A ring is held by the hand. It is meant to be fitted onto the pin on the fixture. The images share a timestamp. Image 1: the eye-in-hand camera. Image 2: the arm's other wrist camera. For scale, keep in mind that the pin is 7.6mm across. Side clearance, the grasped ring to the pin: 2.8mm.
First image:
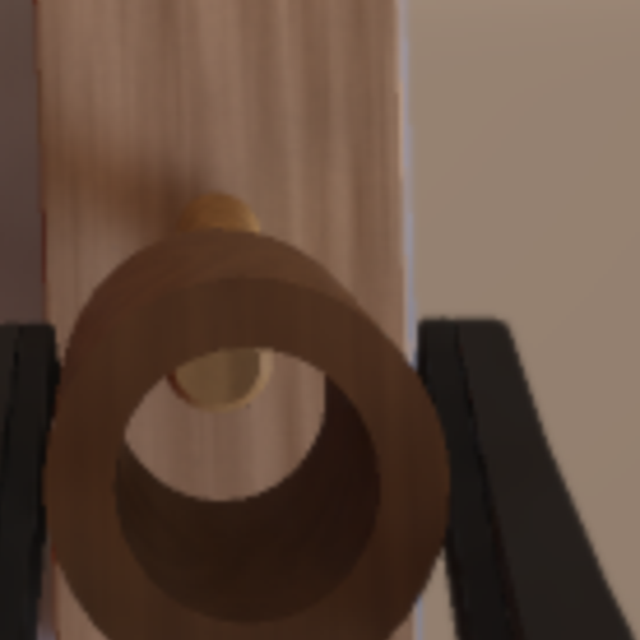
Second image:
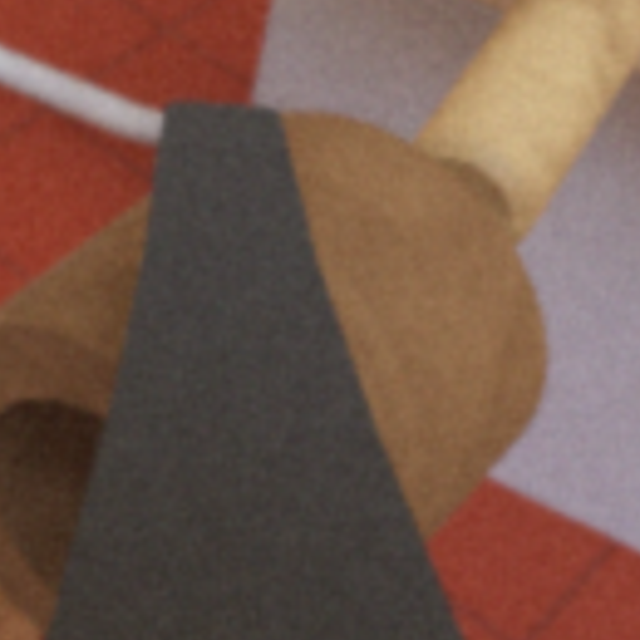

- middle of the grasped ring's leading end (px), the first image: (220, 391)
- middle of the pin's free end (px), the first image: (216, 362)
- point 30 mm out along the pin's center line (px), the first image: (214, 580)
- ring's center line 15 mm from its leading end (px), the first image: (240, 459)
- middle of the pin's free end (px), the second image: (458, 204)
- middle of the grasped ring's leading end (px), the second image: (363, 295)
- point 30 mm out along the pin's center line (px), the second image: (141, 635)
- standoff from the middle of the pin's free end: 8.5 mm
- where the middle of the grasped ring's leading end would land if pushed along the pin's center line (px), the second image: (439, 190)
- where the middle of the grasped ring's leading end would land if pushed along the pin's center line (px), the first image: (220, 345)
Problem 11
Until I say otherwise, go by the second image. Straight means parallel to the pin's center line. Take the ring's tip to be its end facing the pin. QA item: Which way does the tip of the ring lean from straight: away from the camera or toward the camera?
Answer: The tip leans 2° away from the camera.
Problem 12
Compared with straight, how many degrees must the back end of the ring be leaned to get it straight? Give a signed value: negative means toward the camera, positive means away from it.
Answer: +2°
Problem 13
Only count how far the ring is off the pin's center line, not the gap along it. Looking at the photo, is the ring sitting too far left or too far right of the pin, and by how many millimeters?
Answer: Too far left, 1.2 mm
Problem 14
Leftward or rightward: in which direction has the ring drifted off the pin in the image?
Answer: Leftward
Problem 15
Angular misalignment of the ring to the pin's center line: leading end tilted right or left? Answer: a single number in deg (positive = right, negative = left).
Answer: 8
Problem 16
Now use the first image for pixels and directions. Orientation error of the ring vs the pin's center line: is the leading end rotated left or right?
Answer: left
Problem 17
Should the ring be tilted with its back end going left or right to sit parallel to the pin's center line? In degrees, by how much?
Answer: left, 4°
